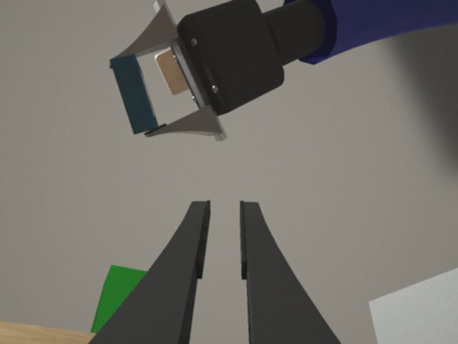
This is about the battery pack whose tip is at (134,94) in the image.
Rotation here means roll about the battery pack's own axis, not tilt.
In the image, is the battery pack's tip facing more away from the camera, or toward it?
toward
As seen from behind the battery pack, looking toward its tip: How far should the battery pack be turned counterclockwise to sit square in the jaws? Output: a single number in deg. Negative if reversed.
-10
